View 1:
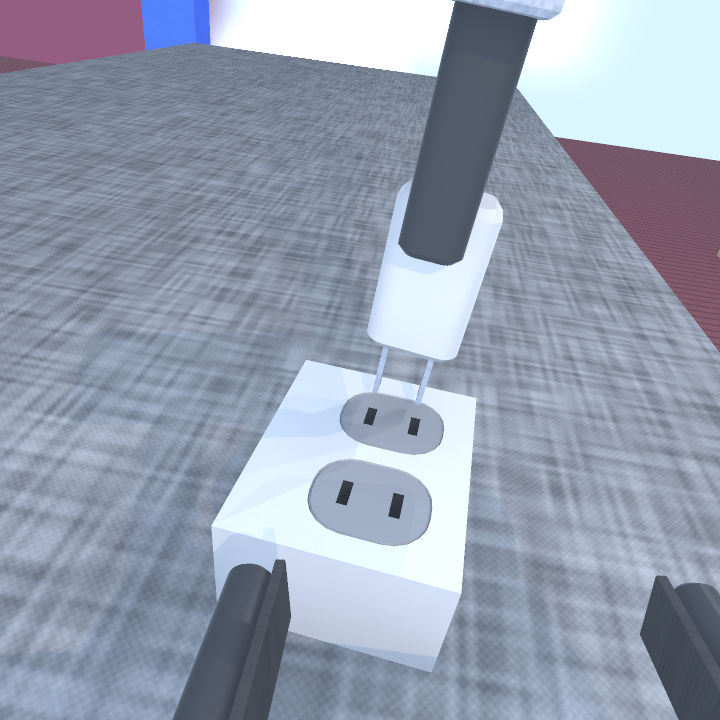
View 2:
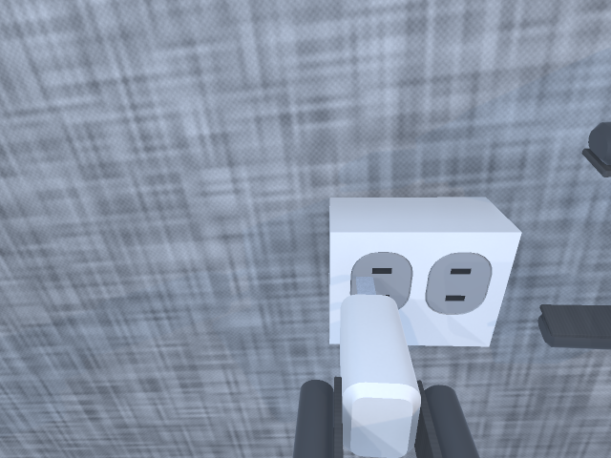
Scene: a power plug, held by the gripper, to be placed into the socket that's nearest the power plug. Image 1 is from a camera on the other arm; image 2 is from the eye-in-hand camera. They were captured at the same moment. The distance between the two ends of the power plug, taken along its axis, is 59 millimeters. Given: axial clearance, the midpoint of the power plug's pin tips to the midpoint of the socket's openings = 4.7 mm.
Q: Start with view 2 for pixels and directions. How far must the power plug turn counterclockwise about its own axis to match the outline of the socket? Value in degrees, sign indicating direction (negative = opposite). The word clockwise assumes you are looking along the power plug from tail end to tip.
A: 0.0
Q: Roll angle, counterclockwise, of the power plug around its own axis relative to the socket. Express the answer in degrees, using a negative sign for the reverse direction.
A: 0.0
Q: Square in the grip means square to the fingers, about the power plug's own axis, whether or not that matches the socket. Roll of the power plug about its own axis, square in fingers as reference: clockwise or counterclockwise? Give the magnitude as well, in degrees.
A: 0.0°
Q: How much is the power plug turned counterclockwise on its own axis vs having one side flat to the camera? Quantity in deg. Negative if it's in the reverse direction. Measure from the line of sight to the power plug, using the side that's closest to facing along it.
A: -8.5
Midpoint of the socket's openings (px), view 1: (392, 421)
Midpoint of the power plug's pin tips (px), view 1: (397, 393)
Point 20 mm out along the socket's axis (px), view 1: (403, 364)
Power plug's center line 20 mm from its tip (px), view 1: (413, 335)
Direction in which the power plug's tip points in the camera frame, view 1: [-0.18, 0.81, 0.55]
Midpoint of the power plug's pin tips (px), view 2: (363, 292)
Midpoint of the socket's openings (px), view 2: (380, 284)
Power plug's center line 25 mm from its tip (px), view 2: (368, 334)
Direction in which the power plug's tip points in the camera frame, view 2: [0.08, -0.41, 0.91]
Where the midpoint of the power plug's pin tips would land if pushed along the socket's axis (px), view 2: (362, 285)
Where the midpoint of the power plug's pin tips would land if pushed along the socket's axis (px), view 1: (395, 405)
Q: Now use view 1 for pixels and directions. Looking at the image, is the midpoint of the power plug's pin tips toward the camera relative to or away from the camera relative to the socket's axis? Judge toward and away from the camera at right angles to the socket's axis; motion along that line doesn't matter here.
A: Away
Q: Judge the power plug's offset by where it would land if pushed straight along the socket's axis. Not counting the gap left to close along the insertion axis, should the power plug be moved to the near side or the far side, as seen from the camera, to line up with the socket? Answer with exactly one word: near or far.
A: near
